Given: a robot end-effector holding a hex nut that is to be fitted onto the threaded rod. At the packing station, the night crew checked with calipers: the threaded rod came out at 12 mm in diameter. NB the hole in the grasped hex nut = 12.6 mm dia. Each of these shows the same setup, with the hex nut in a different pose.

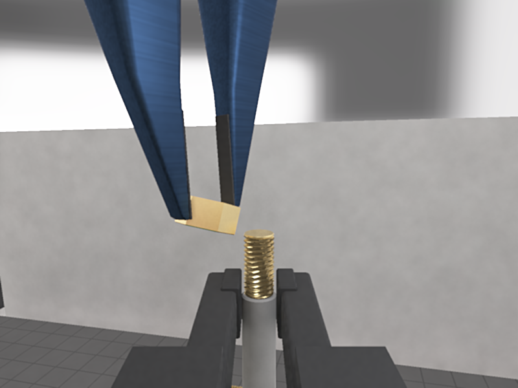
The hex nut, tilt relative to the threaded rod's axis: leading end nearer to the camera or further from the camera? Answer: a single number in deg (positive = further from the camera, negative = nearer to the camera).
-13
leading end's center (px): (204,228)
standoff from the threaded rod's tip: 3.5 mm

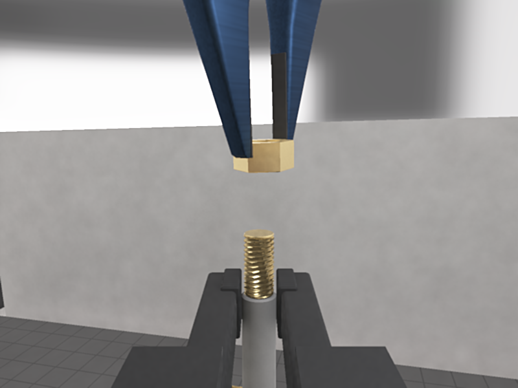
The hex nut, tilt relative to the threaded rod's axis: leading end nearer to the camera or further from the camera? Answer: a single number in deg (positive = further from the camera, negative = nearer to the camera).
3
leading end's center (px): (263,168)
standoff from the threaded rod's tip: 24.7 mm

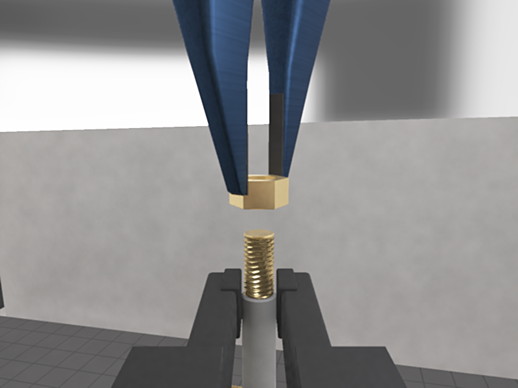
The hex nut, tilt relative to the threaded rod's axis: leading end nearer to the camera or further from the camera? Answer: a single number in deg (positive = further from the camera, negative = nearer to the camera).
0
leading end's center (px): (258,204)
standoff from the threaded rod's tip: 11.0 mm

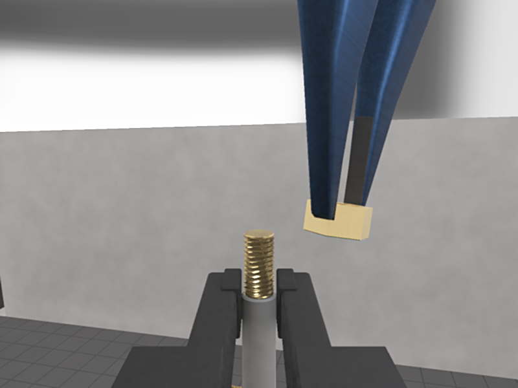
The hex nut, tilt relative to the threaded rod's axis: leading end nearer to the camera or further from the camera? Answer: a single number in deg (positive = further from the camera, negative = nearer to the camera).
-7
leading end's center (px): (335,233)
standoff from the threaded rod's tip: 4.4 mm

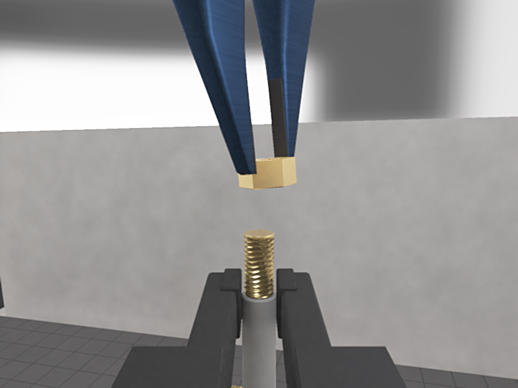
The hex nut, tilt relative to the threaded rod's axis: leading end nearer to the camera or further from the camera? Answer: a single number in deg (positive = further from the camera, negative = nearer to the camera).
-2
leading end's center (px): (268,185)
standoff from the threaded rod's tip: 17.6 mm

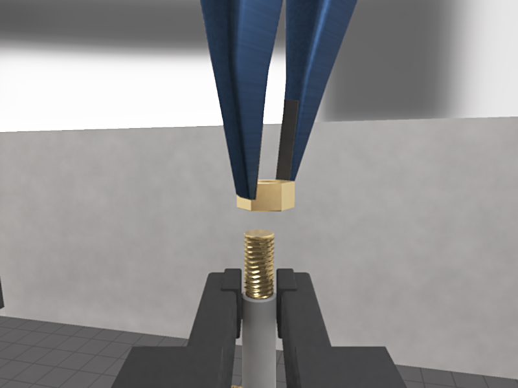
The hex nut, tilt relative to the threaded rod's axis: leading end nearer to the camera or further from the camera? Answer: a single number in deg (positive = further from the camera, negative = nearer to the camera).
-3
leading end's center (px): (265,207)
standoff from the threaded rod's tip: 9.1 mm

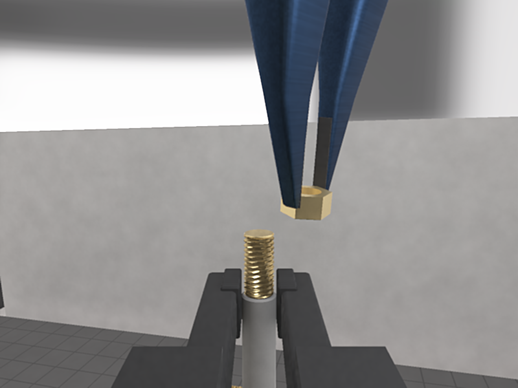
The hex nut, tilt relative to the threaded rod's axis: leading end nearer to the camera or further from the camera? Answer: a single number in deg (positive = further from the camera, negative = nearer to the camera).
6
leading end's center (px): (305,213)
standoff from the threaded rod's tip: 2.5 mm

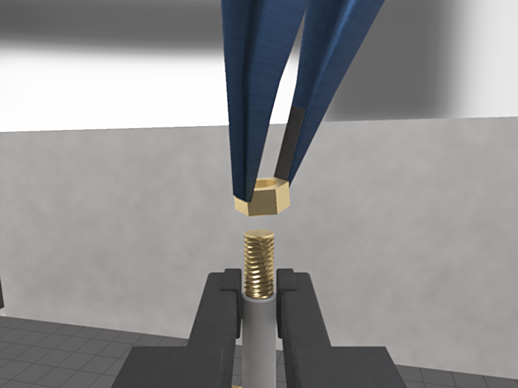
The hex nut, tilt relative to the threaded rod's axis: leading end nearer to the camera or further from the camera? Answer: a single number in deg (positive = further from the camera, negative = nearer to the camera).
7
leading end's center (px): (262,208)
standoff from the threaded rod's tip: 7.6 mm
